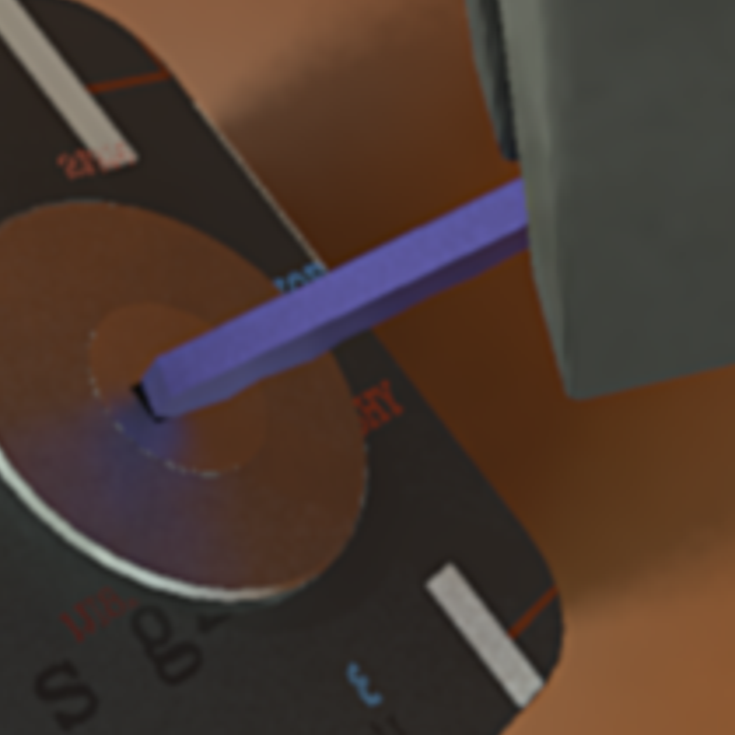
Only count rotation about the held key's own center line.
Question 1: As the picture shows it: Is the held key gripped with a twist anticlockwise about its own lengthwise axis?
yes

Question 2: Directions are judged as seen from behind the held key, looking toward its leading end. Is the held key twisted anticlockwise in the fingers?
yes

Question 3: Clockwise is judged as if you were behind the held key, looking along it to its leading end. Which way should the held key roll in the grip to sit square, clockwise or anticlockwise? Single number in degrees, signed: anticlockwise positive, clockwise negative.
-24

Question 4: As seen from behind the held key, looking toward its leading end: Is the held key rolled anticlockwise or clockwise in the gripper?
anticlockwise
